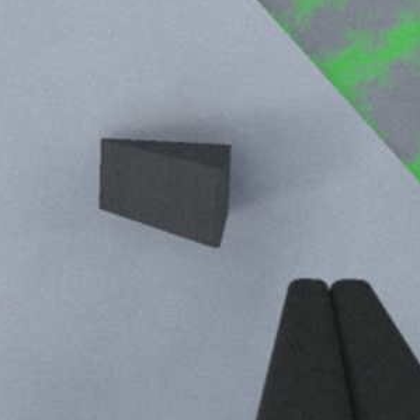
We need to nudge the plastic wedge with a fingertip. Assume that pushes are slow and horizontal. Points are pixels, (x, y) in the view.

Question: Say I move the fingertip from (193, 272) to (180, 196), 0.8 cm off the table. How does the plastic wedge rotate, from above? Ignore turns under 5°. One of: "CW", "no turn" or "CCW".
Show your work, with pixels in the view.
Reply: In the view, it goes mostly up.
The center of mass is at (178, 185).
The push's line passes through the center of mass.
Pushing up, through the center of mass, slides it with almost no turn.
Answer: no turn
